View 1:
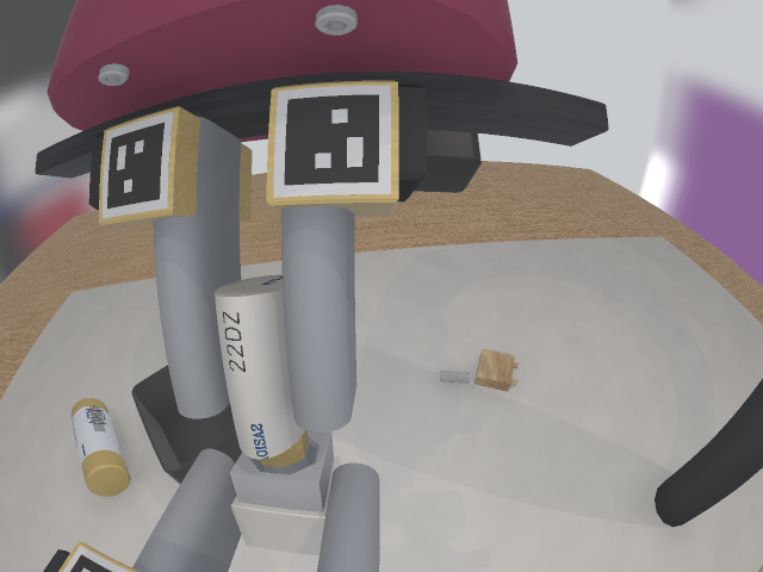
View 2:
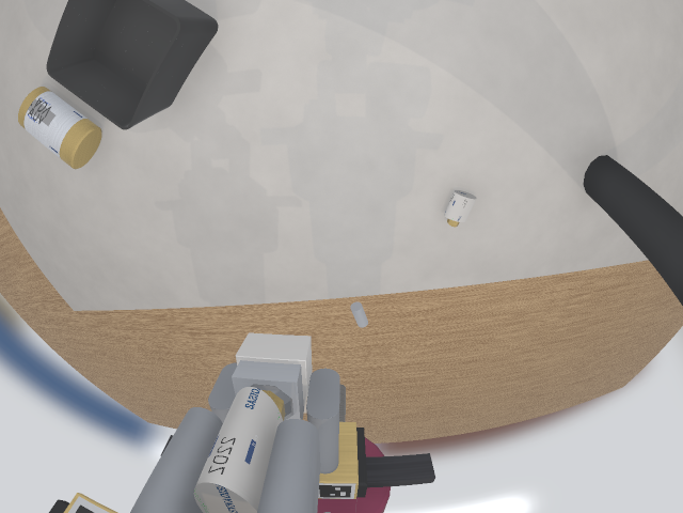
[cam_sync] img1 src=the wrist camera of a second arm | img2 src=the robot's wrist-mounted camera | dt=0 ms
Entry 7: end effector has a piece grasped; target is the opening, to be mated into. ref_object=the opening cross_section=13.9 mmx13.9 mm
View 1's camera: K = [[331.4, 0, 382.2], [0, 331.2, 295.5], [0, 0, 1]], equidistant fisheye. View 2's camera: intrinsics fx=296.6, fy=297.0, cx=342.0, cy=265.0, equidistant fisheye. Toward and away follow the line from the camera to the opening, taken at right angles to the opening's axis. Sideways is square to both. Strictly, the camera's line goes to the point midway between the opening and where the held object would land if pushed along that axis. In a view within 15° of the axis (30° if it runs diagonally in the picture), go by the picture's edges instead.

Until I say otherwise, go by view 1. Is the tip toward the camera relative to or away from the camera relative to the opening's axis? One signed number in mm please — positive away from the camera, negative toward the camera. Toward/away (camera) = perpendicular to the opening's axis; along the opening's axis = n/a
+0.4
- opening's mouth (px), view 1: (284, 451)
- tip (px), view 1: (281, 450)
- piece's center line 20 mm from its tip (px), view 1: (268, 369)
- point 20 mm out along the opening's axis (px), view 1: (272, 370)
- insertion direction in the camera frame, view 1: [0.00, 0.98, 0.18]
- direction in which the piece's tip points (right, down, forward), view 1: [0.00, 0.98, 0.19]
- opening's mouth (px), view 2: (267, 404)
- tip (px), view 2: (264, 404)
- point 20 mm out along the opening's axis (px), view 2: (251, 456)
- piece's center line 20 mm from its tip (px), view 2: (248, 456)
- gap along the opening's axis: 0.2 mm
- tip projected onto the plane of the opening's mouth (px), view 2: (264, 404)
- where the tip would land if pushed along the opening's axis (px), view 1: (281, 451)

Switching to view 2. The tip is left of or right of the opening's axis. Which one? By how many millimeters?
0.7 mm left

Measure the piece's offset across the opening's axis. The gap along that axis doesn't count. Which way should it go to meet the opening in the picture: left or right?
Right
